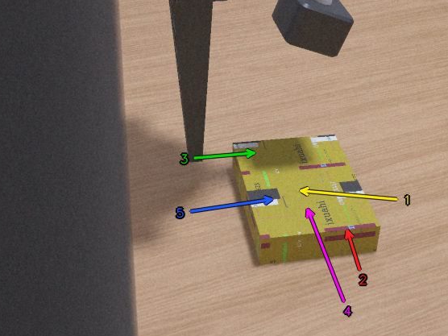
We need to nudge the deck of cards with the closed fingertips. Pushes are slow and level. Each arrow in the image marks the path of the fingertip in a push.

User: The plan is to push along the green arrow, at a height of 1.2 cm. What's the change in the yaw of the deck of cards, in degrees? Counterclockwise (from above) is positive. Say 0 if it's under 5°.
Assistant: -13
